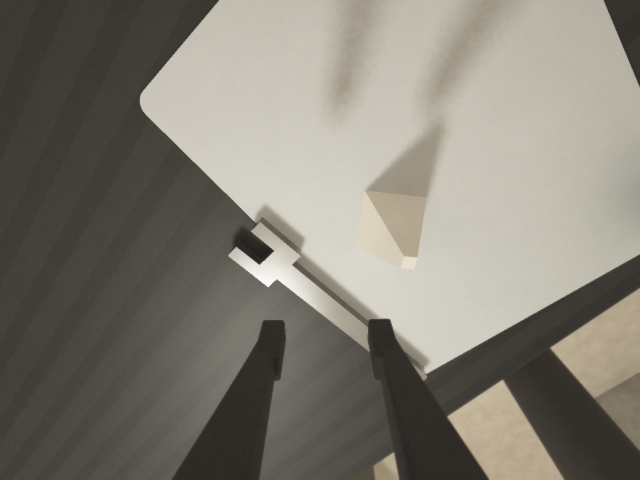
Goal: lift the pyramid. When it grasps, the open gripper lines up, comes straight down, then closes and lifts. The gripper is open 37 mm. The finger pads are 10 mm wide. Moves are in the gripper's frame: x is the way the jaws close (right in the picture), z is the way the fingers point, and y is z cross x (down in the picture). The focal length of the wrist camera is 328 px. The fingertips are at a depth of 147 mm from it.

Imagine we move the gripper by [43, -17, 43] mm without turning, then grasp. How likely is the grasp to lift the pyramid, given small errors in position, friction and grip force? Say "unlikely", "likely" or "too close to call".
likely

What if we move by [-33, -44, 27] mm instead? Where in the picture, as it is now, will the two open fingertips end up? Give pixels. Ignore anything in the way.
[215, 219] and [294, 218]
